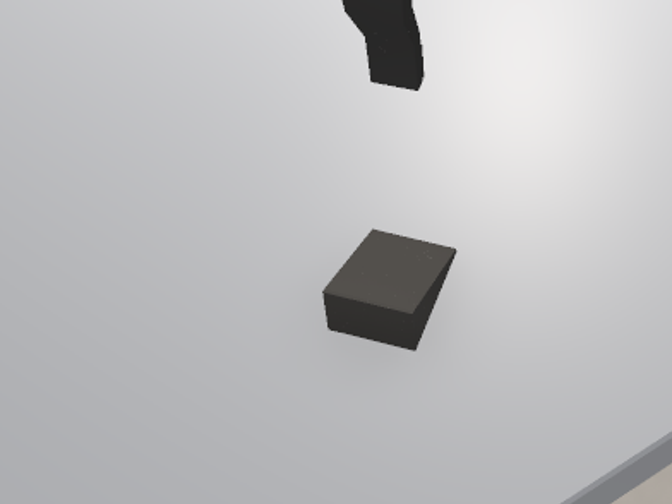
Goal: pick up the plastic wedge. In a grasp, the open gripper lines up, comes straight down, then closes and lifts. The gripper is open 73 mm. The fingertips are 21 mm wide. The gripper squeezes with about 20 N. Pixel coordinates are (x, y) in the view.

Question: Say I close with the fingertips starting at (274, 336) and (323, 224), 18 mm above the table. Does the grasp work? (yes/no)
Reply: no
